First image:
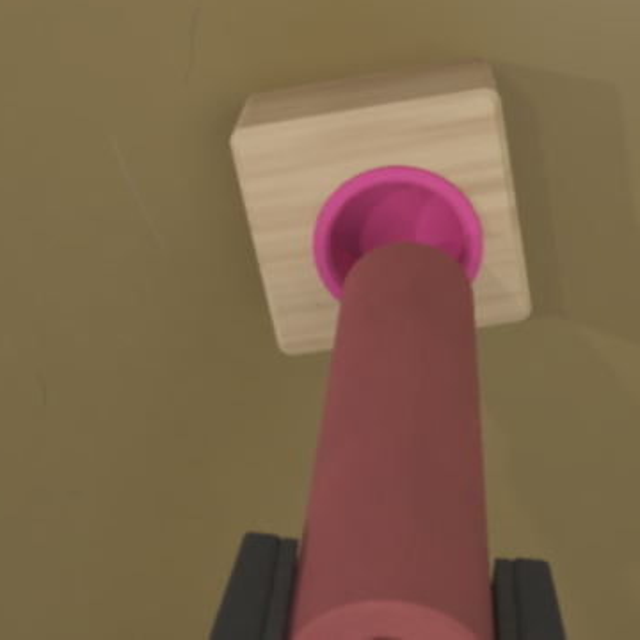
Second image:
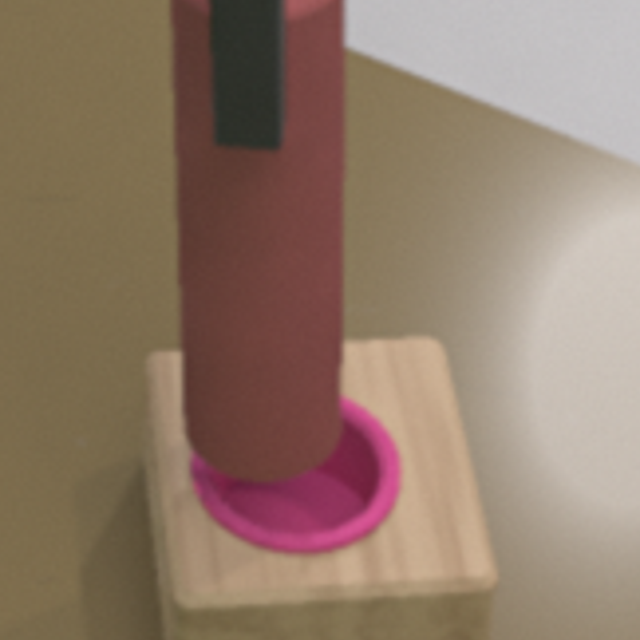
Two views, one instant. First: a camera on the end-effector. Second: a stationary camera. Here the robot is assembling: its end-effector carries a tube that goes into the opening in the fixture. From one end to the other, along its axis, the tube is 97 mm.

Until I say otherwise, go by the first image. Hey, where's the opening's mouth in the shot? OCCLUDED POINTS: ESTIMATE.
(397, 248)
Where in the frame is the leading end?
(407, 300)
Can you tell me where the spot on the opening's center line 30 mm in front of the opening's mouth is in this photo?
(397, 315)
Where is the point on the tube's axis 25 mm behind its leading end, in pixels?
(404, 368)
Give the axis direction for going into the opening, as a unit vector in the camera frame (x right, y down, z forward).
[0.02, -0.34, 0.94]
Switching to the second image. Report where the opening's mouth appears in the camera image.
(296, 462)
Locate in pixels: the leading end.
(262, 421)
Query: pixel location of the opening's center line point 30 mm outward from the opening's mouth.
(303, 340)
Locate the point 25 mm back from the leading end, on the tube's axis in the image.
(261, 312)
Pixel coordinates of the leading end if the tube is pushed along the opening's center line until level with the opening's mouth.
(259, 469)
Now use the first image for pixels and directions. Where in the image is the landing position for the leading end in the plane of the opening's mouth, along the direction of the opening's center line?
(407, 274)
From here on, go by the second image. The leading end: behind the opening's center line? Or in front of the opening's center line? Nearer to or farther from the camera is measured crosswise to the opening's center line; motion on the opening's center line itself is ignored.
in front
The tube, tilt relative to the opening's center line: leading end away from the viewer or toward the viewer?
toward
